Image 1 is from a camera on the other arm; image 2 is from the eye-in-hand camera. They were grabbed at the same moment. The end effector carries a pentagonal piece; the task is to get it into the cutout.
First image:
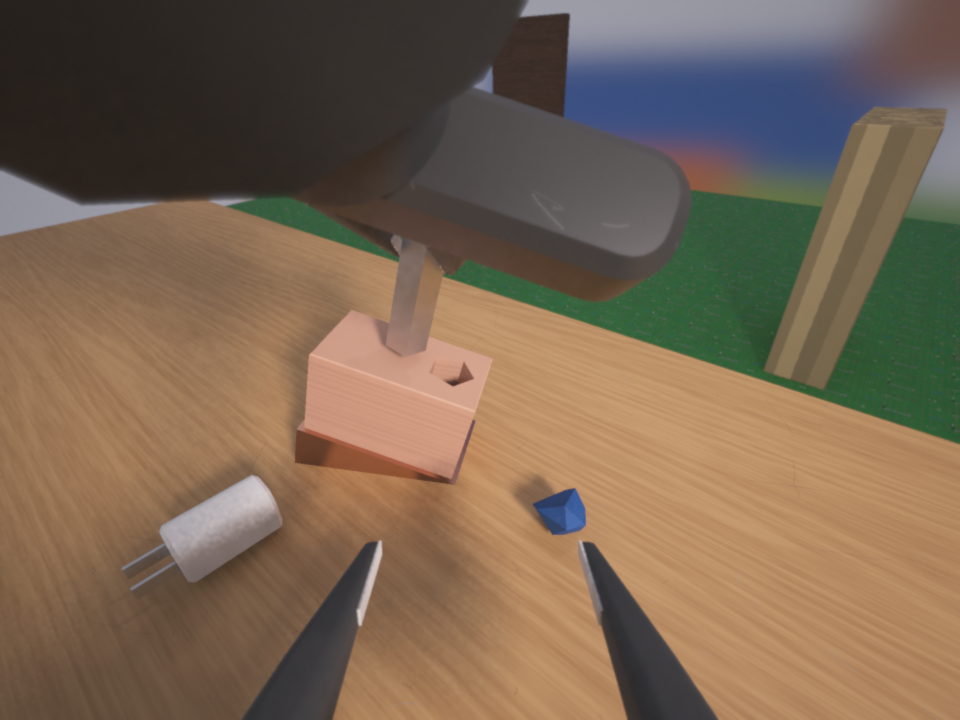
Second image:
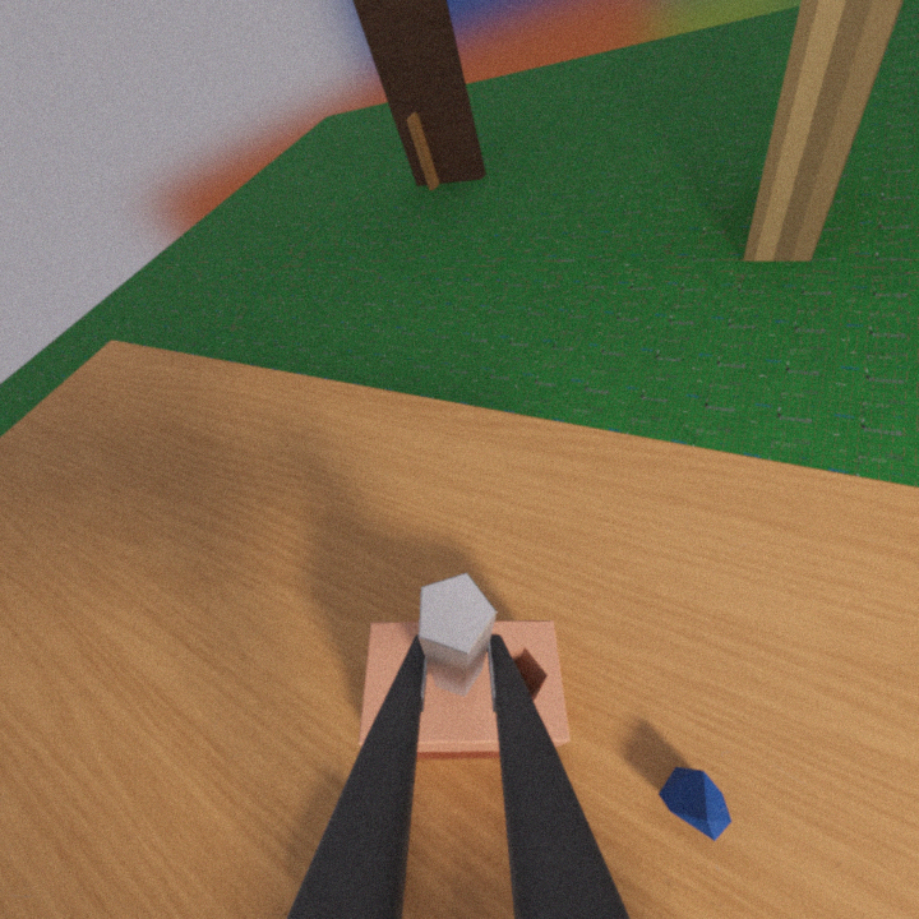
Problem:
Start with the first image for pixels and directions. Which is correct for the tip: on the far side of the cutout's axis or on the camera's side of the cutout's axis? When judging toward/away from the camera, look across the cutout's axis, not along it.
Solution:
far side

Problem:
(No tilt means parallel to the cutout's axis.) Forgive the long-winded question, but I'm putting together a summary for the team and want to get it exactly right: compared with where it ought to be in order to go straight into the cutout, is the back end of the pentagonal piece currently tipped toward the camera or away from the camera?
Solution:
Toward

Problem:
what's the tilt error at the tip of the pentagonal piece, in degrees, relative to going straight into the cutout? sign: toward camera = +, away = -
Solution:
-3°

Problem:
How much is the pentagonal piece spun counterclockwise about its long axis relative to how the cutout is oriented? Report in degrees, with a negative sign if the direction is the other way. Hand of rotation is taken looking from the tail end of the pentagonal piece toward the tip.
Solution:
-1
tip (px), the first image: (406, 344)
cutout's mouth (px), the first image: (451, 370)
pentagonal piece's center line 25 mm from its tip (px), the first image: (413, 303)
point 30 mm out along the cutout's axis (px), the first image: (465, 322)
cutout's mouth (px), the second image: (518, 675)
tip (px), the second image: (456, 670)
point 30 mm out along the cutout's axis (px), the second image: (527, 658)
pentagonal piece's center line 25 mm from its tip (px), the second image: (456, 658)
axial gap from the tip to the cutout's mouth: 5 mm
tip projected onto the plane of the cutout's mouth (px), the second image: (456, 672)
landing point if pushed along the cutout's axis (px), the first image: (404, 352)
